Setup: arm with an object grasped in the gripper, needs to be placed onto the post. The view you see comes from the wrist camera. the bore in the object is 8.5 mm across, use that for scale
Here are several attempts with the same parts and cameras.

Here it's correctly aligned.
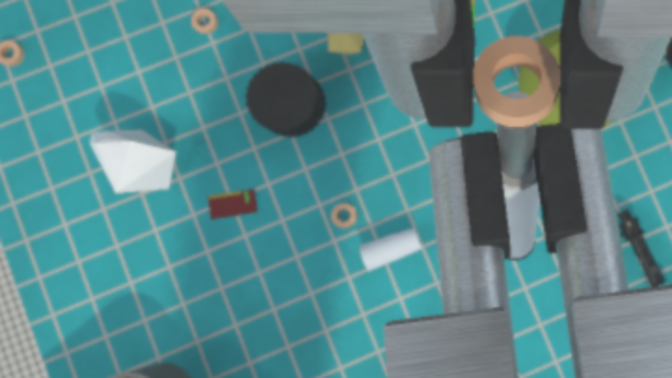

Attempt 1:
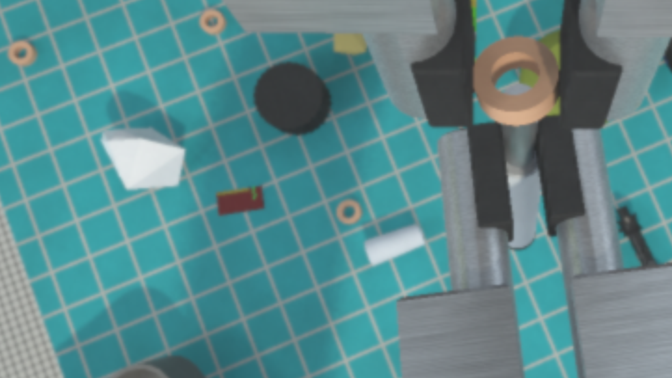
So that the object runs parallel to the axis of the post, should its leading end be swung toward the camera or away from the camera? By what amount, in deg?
Away, 8°

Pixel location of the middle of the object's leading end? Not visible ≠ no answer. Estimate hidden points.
x=518, y=88

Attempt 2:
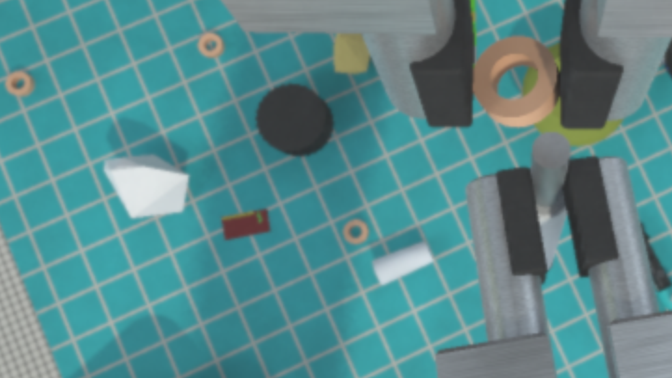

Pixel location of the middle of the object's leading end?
x=520, y=87

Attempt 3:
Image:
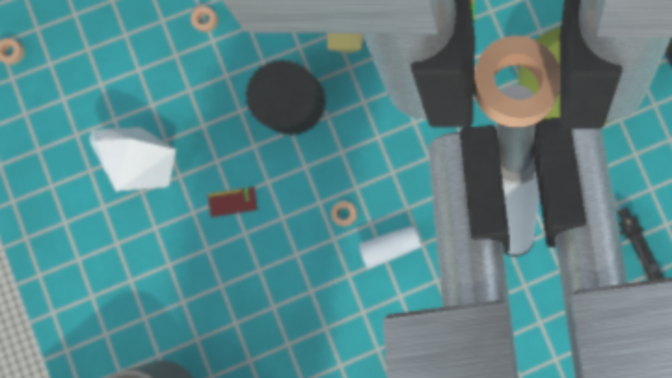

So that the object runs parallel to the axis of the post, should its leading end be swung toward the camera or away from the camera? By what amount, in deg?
Toward, 1°

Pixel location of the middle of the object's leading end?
x=515, y=87

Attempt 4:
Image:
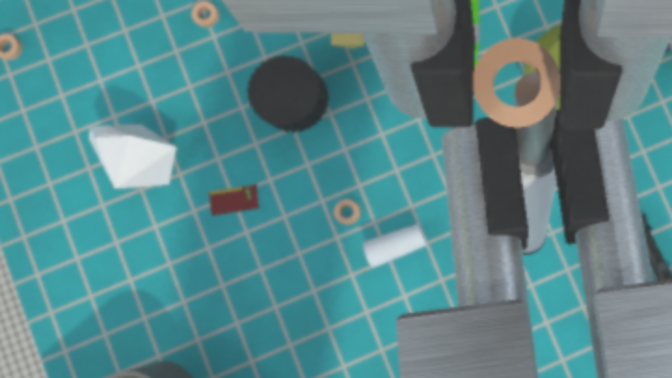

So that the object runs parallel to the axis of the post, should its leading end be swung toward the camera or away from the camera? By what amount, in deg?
Toward, 17°

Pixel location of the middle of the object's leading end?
x=517, y=85

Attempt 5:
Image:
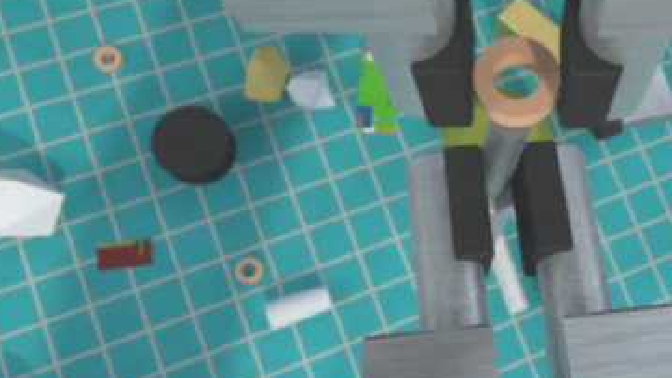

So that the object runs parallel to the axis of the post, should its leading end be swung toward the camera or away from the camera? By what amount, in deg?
Toward, 8°

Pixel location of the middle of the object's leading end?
x=516, y=87

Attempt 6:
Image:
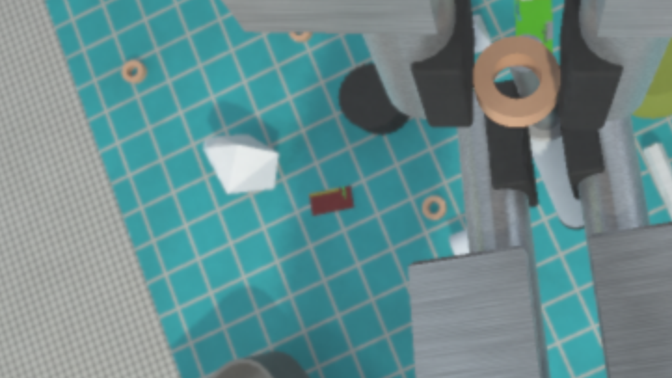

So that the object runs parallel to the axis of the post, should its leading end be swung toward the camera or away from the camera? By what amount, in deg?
Toward, 3°

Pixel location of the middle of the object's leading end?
x=516, y=87

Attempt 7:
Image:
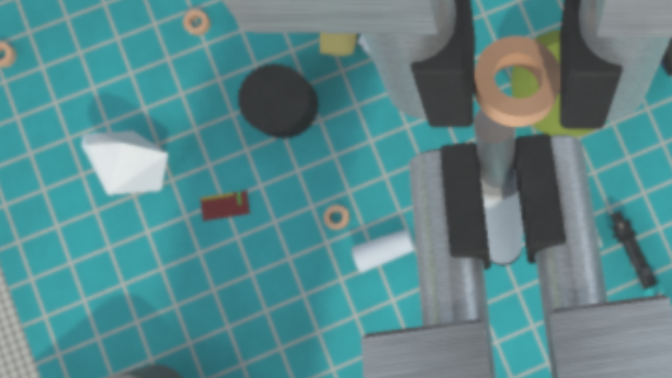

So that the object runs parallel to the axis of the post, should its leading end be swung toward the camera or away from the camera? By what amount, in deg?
Away, 1°

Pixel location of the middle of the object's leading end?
x=515, y=87
